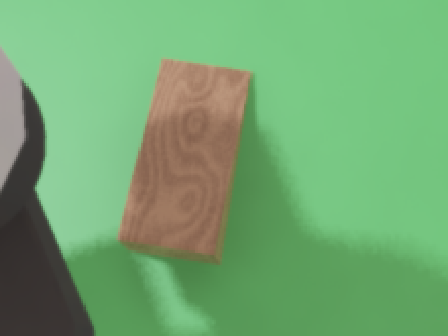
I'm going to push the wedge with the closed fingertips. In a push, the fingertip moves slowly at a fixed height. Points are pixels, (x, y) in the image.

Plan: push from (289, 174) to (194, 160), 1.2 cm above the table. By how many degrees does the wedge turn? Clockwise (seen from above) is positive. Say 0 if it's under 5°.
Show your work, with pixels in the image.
In the image, it goes mostly left.
The center of mass is at (183, 184).
The push's line passes above the center of mass.
Pushing left, above the center of mass, turns it counterclockwise.
Answer: -29
